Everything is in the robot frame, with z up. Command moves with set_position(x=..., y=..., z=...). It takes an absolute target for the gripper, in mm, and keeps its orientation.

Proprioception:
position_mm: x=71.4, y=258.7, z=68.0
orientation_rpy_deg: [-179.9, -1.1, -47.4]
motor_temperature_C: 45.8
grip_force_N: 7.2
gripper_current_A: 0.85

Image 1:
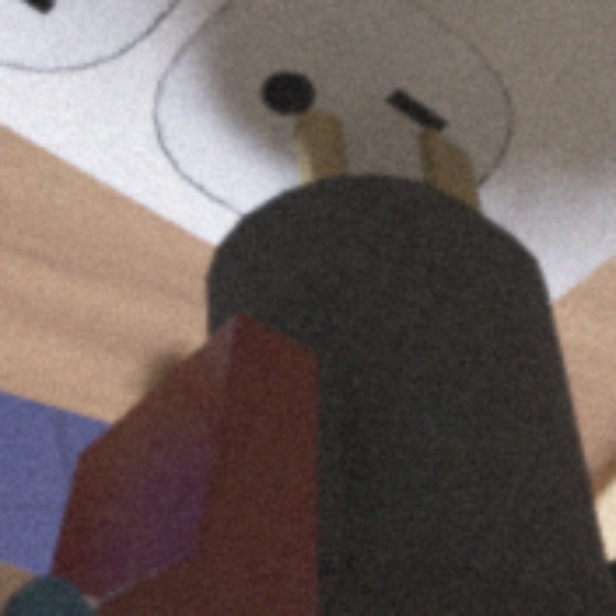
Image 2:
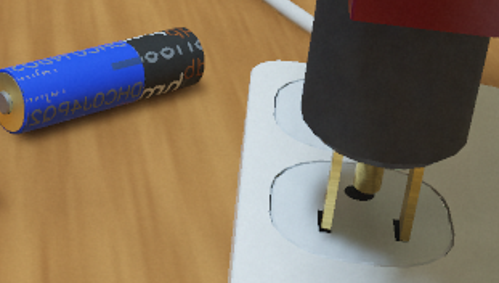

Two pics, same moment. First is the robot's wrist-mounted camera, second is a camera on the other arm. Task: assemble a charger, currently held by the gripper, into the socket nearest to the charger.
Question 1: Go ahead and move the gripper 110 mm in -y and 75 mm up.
set_position(x=71.4, y=148.7, z=143.0)
